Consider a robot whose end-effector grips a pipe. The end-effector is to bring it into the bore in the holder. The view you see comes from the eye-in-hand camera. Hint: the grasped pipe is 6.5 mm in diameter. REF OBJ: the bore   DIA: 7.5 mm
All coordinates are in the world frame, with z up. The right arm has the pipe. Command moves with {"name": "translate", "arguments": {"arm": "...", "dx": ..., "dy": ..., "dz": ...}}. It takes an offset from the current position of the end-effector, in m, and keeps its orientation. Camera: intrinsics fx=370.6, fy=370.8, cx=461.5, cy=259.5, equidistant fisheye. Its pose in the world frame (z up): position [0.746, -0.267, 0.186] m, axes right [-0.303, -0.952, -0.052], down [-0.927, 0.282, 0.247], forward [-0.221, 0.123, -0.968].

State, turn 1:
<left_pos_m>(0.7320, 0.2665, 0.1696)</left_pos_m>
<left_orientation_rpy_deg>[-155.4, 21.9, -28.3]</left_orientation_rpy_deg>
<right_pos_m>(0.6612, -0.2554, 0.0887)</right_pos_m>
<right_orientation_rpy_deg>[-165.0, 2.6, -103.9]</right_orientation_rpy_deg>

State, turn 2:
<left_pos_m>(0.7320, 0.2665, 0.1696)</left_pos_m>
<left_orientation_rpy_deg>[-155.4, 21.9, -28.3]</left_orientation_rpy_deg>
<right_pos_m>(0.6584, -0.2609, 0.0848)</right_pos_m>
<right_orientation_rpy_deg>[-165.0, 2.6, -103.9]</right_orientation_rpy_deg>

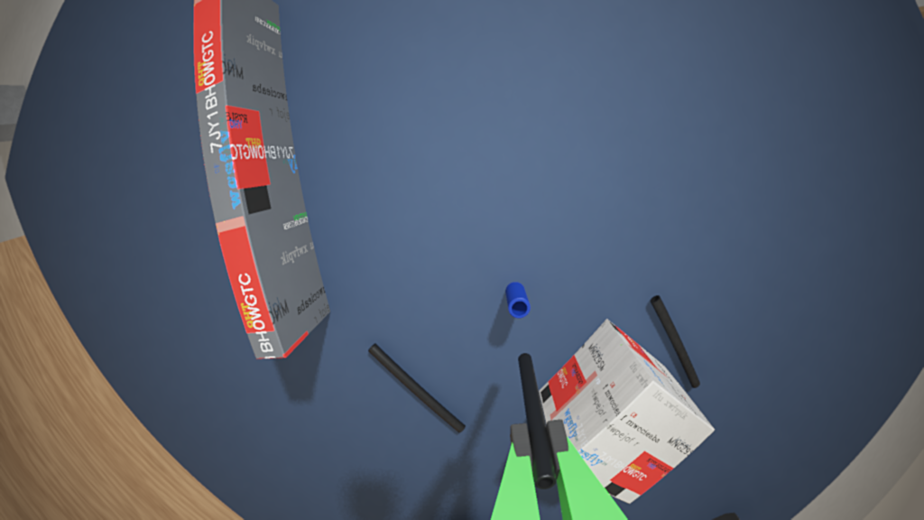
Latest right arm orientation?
[-165.0, 2.6, -103.9]

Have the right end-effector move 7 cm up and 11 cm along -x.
{"name": "translate", "arguments": {"arm": "right", "dx": -0.1100, "dy": 0.0000, "dz": 0.0700}}

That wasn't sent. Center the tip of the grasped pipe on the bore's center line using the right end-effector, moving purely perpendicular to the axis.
{"name": "translate", "arguments": {"arm": "right", "dx": 0.0219, "dy": -0.0039, "dz": 0.0000}}
